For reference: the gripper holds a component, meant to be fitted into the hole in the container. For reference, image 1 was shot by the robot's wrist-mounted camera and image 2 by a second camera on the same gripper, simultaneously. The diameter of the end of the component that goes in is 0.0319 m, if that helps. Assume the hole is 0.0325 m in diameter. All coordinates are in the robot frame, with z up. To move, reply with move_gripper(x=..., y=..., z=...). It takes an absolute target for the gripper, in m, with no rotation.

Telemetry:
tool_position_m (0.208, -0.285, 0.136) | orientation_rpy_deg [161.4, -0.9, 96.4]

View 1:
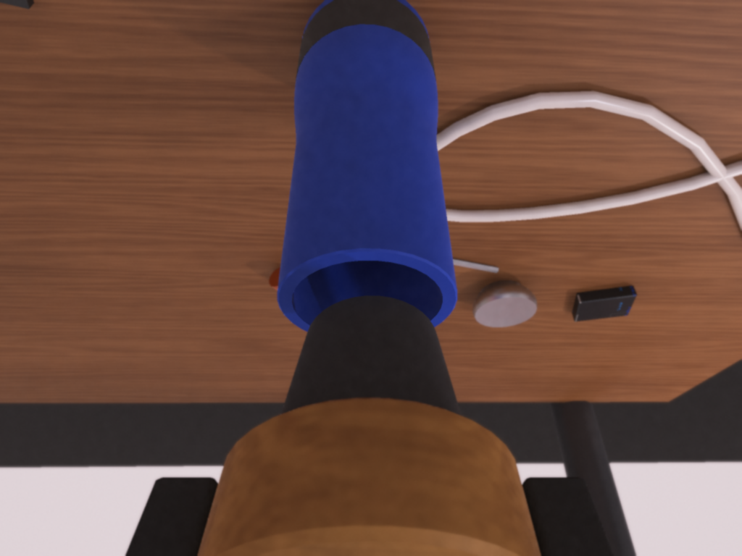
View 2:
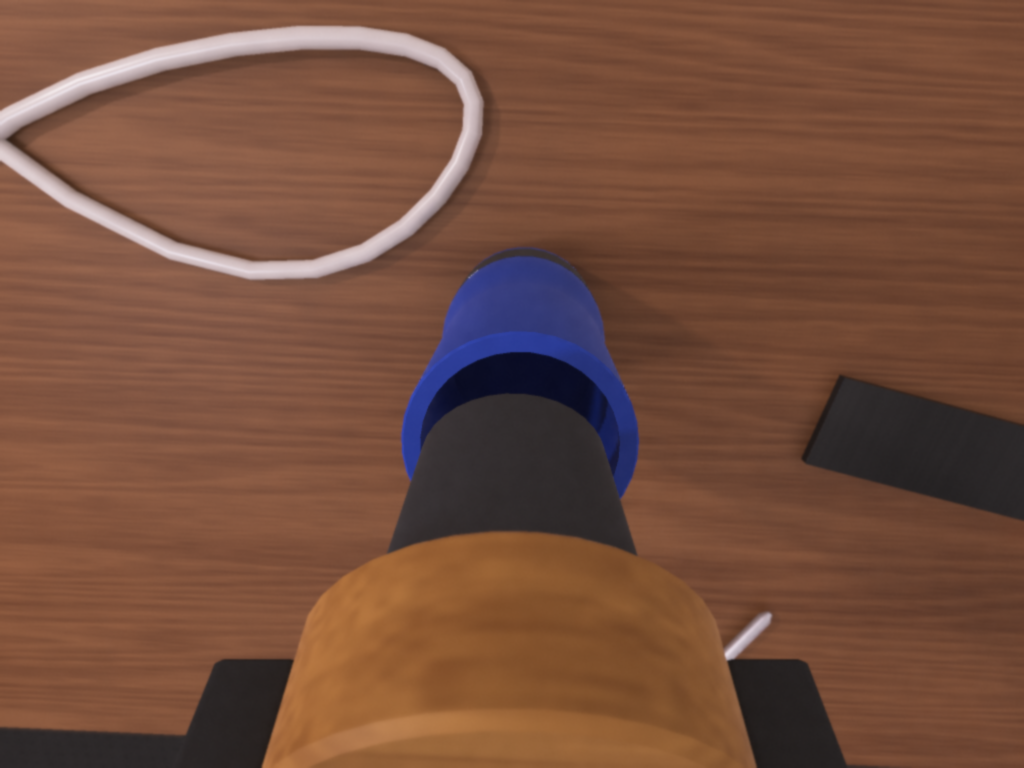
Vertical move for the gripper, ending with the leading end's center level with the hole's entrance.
move_gripper(x=0.208, y=-0.285, z=0.127)

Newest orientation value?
[161.4, -0.9, 96.4]
